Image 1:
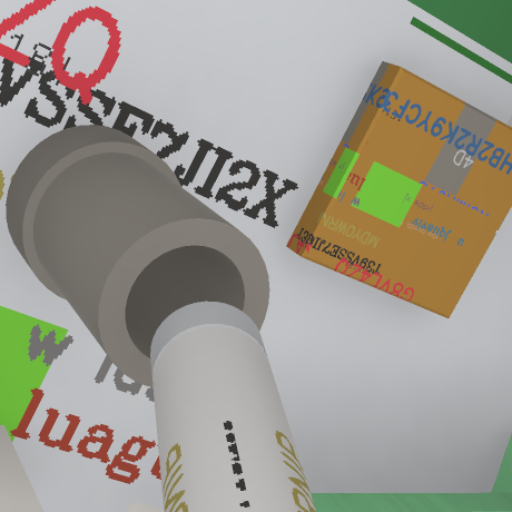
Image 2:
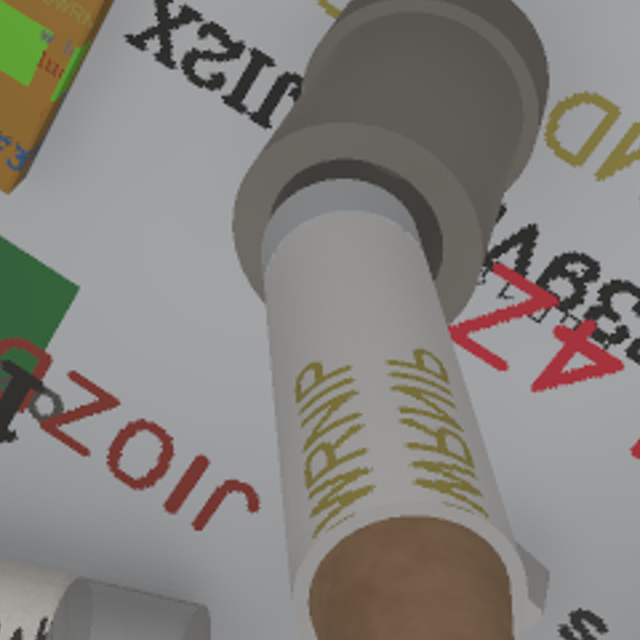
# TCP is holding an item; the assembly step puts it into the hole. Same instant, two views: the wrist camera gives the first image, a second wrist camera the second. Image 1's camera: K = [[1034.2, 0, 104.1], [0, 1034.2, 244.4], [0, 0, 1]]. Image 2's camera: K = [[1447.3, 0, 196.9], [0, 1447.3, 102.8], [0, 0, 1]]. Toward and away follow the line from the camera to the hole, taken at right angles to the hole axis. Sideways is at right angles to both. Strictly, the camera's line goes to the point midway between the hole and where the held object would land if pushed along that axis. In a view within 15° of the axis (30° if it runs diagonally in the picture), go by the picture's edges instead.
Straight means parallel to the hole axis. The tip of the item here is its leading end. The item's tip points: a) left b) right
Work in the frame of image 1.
b
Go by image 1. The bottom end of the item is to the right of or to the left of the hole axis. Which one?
left
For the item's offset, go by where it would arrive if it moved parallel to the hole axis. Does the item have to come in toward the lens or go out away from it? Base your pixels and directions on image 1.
in
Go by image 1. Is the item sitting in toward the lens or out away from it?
out
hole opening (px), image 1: (186, 306)
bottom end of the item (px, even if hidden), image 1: (206, 349)
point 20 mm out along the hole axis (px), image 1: (241, 362)
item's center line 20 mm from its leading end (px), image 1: (220, 420)
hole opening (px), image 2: (354, 240)
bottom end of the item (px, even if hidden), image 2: (339, 246)
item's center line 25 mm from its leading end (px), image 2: (364, 374)
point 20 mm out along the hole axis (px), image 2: (310, 330)
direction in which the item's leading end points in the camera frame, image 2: [0.00, -0.36, 0.93]
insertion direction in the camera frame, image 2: [0.31, -0.36, 0.88]
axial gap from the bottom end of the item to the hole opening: 8.3 mm
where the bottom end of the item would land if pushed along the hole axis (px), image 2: (356, 212)
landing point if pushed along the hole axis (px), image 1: (184, 326)
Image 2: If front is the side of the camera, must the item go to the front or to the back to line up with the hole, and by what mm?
To the back, 3.3 mm.
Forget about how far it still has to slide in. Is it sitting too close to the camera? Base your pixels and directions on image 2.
Yes
